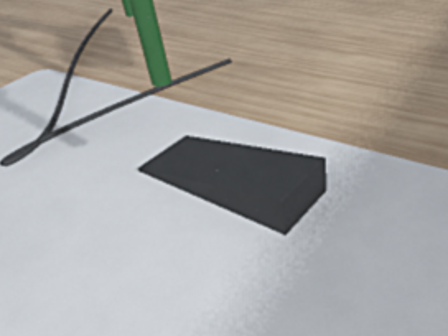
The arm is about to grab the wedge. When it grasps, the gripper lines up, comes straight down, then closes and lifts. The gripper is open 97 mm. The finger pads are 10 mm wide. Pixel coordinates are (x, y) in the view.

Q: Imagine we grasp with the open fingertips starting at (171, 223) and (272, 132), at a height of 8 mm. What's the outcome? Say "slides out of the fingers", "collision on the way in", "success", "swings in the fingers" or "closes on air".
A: success
